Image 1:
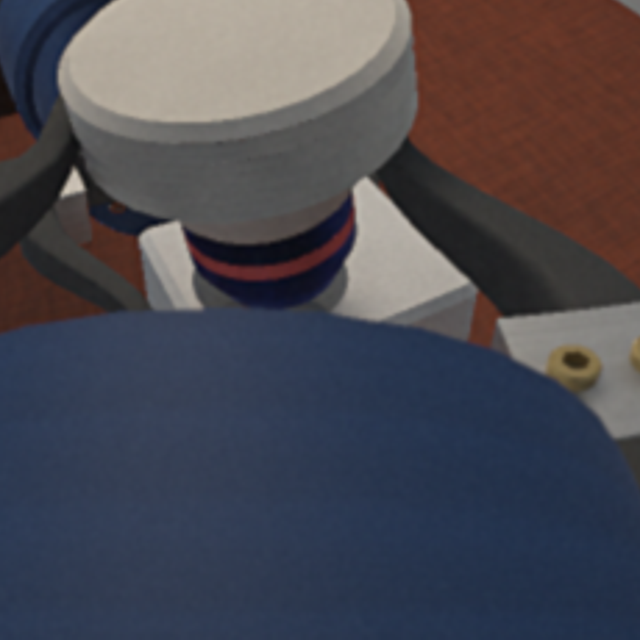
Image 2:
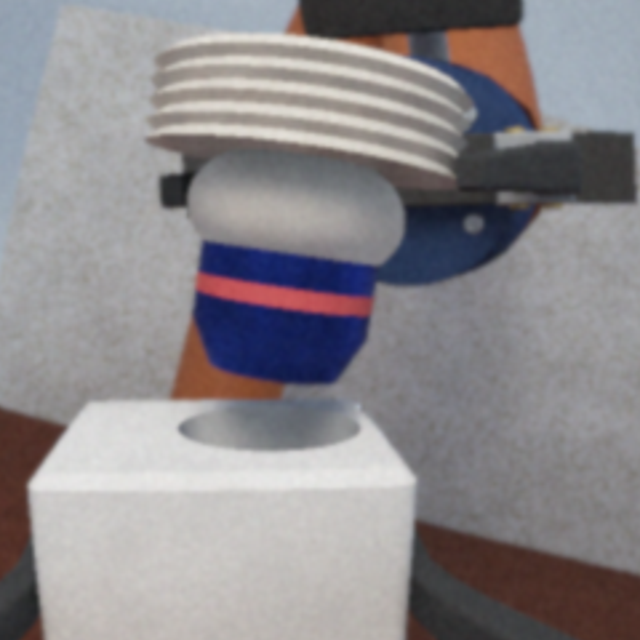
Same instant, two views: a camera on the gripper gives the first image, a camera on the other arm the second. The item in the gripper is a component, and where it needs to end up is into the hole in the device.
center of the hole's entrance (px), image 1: [270, 276]
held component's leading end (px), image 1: [278, 265]
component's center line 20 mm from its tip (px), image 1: [260, 177]
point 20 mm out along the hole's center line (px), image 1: [268, 189]
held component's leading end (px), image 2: [273, 370]
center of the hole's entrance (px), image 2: [269, 426]
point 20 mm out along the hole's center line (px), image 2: [269, 297]
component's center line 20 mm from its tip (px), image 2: [291, 246]
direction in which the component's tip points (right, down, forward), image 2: [-0.14, 0.97, 0.21]
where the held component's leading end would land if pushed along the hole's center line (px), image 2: [273, 417]
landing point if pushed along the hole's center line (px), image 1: [279, 297]
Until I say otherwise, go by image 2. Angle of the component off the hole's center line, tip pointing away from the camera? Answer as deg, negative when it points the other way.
-1
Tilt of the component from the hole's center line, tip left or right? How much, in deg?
8° left
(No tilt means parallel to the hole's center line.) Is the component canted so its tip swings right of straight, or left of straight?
Left
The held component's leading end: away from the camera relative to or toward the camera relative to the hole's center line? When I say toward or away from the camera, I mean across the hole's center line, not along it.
away
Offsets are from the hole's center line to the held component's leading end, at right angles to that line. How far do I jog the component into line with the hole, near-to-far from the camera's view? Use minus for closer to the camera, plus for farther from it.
-5.9 mm
